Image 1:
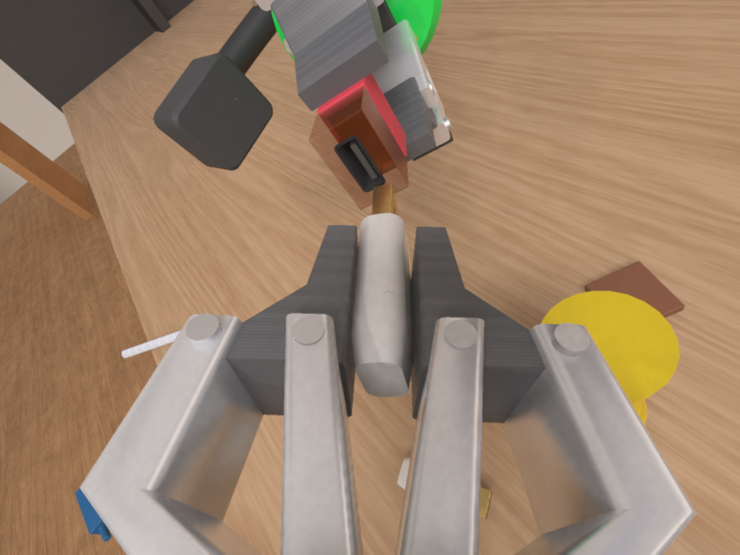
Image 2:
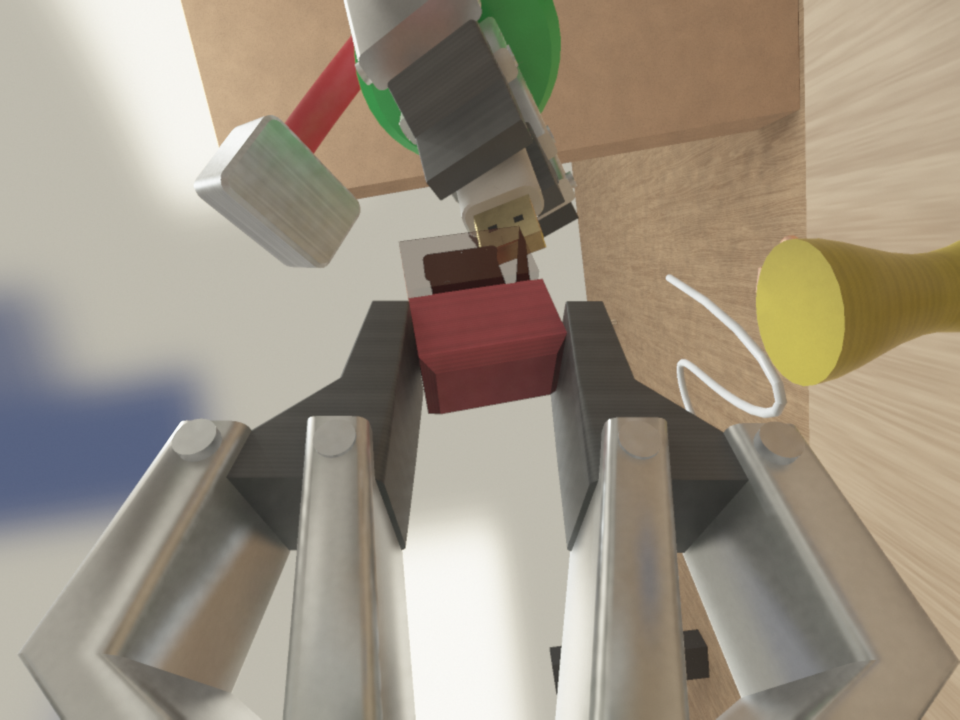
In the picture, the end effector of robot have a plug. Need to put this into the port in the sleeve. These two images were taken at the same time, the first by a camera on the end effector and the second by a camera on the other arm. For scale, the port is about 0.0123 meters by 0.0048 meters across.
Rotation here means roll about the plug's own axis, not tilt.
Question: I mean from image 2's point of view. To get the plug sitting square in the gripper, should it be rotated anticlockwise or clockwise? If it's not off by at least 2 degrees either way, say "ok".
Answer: Anticlockwise
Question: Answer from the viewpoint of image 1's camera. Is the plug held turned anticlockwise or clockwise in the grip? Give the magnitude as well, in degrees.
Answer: Anticlockwise, 10.8 degrees
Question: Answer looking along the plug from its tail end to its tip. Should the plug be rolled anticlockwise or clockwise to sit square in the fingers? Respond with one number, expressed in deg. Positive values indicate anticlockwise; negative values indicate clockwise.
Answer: -10.8
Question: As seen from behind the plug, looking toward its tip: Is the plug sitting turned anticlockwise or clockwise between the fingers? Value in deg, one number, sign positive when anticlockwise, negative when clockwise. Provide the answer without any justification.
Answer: 10.8
